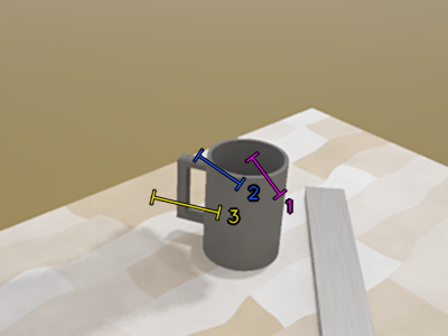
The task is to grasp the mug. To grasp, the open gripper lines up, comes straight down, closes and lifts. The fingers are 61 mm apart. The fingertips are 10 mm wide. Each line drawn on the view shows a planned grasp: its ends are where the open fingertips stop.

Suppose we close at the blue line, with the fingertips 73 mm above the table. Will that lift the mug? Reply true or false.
true
